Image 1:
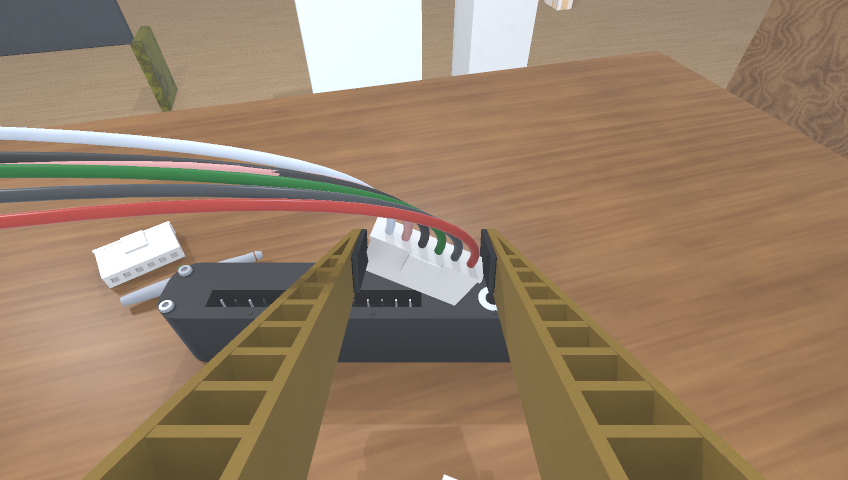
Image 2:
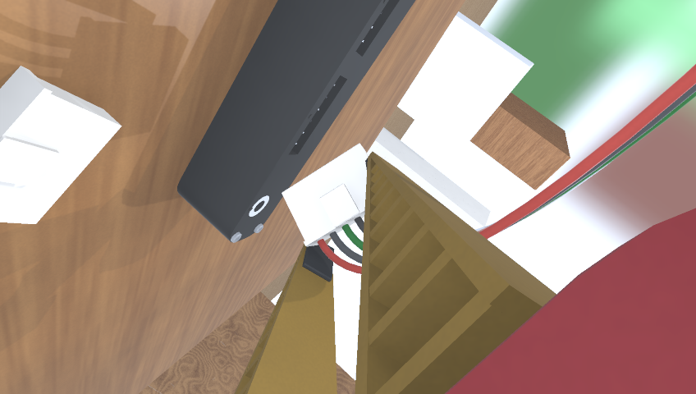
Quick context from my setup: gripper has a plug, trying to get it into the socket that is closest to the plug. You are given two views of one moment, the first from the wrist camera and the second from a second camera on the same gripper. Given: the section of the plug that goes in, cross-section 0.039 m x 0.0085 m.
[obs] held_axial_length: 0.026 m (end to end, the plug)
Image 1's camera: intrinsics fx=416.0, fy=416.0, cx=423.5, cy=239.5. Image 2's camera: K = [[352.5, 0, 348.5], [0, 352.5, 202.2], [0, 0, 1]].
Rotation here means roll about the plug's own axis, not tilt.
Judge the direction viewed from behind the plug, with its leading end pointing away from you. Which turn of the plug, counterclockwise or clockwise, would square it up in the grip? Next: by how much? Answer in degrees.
Counterclockwise, 16.4°
